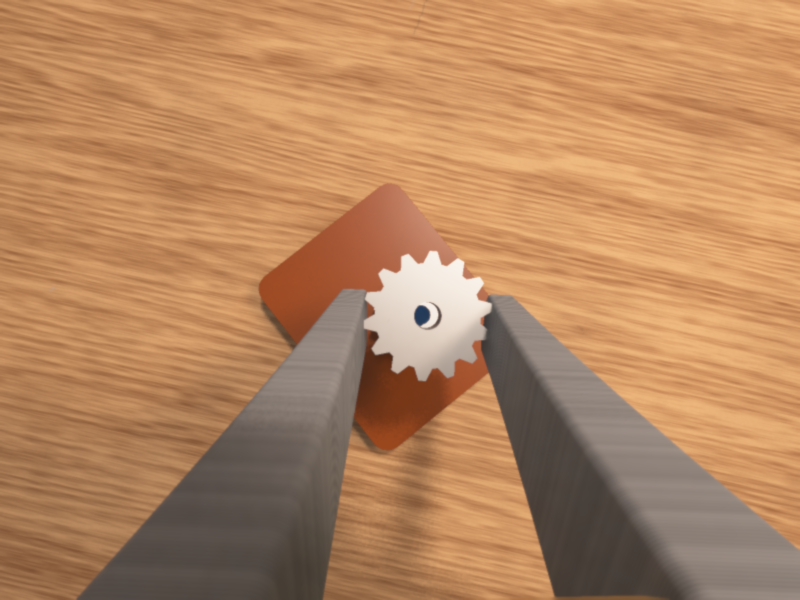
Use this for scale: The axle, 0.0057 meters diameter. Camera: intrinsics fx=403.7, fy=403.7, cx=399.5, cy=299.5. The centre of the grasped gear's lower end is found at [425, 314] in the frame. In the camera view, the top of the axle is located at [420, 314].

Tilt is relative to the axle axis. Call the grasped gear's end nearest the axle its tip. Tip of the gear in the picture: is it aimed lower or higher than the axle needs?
higher
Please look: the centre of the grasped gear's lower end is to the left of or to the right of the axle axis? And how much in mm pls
1.0 mm right
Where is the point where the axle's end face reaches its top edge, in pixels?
[420, 306]
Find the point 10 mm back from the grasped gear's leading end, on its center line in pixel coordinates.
[427, 315]
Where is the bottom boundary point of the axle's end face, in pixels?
[420, 322]
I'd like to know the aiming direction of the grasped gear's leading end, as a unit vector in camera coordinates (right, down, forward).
[0.00, 0.01, 1.00]
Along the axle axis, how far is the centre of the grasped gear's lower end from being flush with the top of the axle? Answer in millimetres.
Unclear when looking along the axis: probably 0 to 6 mm. A side view would help.
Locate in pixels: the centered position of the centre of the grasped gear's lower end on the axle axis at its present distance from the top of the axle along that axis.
[421, 314]
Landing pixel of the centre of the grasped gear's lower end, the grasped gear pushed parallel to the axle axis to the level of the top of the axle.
[424, 315]
